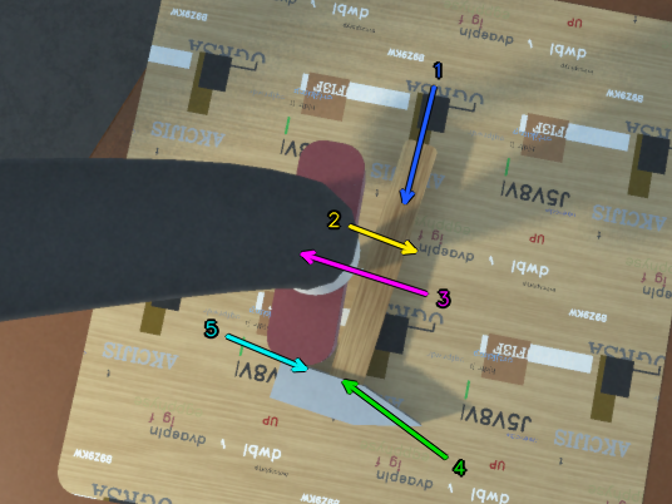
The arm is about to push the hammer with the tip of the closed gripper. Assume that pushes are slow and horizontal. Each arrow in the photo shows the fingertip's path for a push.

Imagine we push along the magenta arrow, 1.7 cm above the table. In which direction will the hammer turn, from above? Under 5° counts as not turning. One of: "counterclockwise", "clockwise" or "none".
counterclockwise
